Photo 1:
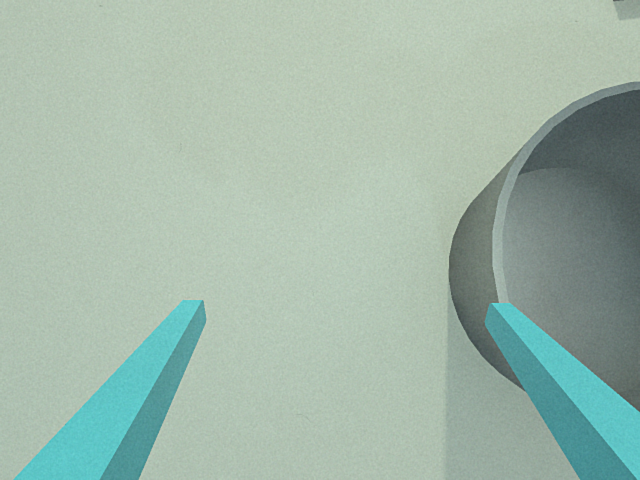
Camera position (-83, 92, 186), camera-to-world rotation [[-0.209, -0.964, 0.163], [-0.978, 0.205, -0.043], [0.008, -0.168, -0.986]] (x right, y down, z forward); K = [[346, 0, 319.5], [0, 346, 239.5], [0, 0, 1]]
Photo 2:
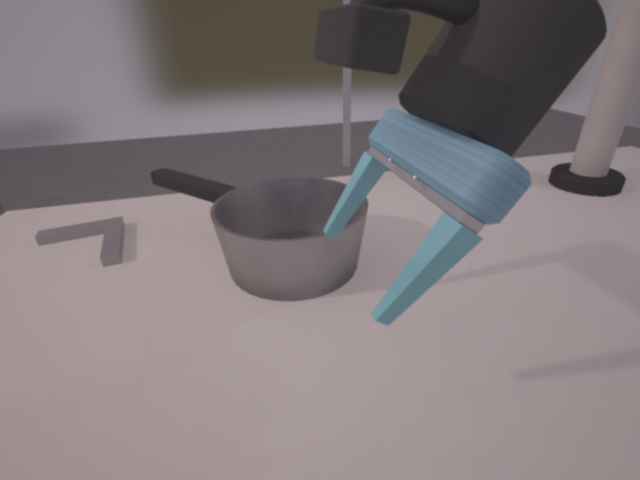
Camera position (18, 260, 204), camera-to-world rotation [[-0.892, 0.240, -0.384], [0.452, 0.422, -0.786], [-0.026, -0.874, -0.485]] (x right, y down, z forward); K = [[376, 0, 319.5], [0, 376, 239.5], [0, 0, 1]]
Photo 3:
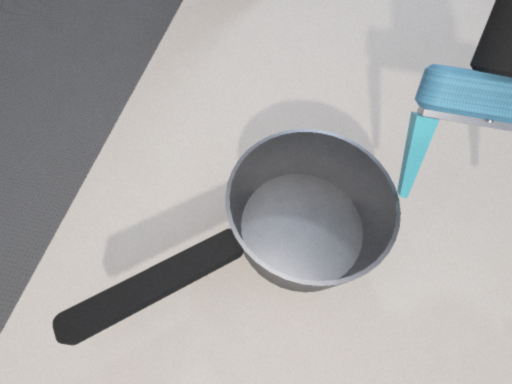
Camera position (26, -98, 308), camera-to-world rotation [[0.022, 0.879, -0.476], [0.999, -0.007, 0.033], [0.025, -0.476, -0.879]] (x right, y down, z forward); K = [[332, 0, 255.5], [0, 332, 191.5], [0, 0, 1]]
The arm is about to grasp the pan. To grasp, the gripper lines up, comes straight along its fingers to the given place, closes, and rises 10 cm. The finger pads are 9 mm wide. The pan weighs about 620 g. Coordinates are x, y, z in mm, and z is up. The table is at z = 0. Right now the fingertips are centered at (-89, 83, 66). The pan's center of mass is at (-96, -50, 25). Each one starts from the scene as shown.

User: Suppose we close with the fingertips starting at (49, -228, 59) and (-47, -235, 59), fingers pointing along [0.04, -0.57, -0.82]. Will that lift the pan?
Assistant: No

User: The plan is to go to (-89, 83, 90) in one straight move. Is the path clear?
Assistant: Yes.

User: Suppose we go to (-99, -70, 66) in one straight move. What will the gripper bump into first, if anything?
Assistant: The pan

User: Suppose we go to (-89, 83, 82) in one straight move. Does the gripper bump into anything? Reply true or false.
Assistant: false
